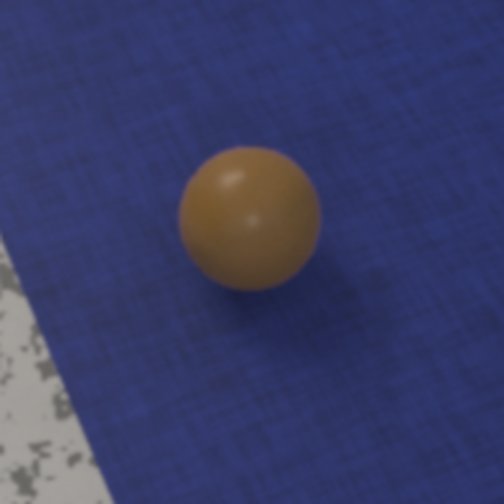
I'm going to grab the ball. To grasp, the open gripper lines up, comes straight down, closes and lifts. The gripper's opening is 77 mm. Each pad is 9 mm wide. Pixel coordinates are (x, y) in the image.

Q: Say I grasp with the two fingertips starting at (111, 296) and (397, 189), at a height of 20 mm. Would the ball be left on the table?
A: No
